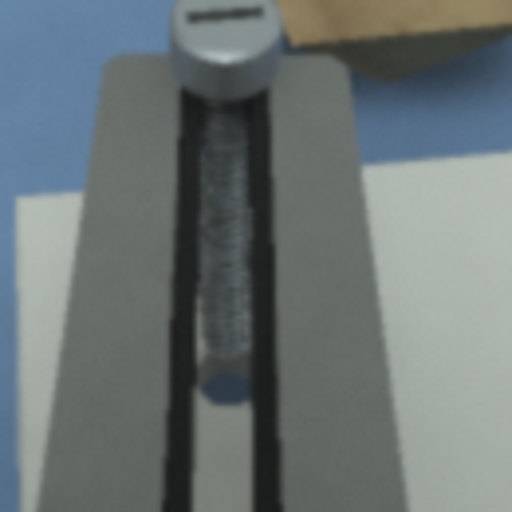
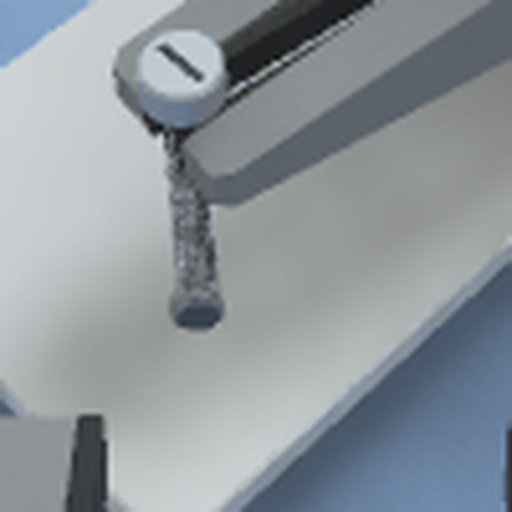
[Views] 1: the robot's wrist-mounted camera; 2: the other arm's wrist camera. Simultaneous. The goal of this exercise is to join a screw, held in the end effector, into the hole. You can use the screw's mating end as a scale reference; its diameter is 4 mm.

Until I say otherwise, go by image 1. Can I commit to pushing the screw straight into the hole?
Yes. It's lined up and straight, so push it straight in.

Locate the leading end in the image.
(225, 335)

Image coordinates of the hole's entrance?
(228, 372)

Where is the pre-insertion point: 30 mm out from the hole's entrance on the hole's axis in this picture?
(230, 104)

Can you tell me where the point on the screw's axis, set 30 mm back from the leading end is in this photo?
(225, 56)

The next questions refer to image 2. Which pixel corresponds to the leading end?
(197, 282)

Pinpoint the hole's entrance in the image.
(198, 305)

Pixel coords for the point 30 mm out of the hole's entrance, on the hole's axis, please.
(183, 119)

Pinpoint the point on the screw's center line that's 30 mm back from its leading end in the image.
(182, 90)

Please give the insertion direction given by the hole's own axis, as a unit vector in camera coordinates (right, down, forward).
[0.02, 0.71, 0.71]

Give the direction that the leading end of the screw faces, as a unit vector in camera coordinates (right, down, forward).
[0.02, 0.70, 0.71]

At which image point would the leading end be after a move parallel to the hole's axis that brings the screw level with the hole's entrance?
(199, 307)

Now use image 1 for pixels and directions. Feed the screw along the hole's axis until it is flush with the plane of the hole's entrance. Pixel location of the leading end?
(225, 371)
